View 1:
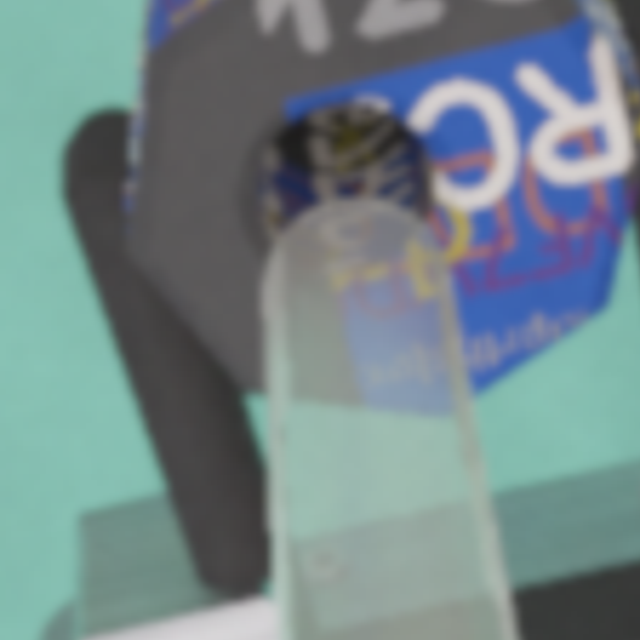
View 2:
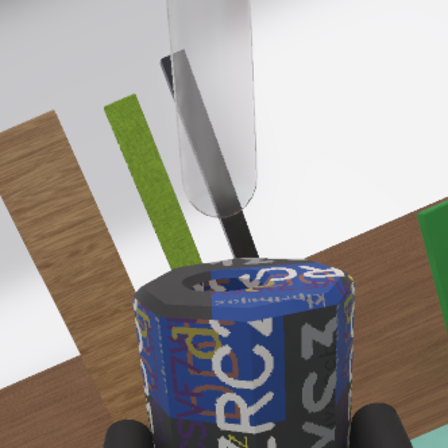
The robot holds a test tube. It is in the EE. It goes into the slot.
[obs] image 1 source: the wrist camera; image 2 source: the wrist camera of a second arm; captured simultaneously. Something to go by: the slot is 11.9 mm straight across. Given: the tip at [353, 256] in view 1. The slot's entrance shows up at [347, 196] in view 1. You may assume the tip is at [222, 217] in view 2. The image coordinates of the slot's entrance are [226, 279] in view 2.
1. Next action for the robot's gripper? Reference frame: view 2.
It's lined up and straight, so guide it straight in.
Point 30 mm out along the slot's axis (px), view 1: [370, 406]
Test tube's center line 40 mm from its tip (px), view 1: [389, 587]
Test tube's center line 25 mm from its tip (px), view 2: [210, 26]
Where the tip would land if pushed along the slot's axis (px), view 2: [225, 279]
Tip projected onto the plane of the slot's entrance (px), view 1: [346, 195]

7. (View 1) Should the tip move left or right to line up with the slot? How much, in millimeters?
Right, 0.1 mm
